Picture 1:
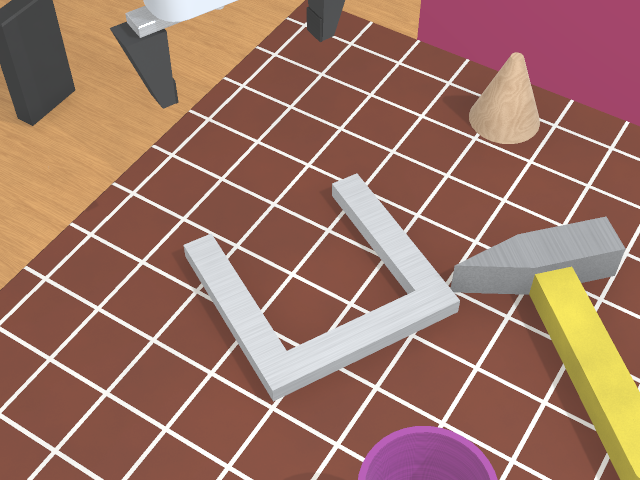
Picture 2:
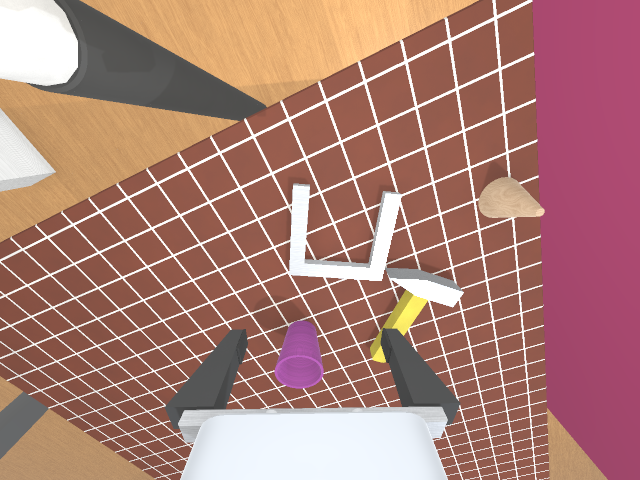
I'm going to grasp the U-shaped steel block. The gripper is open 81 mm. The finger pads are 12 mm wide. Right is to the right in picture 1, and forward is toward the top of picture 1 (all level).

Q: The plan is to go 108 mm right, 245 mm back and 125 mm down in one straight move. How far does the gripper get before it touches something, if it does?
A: All the way
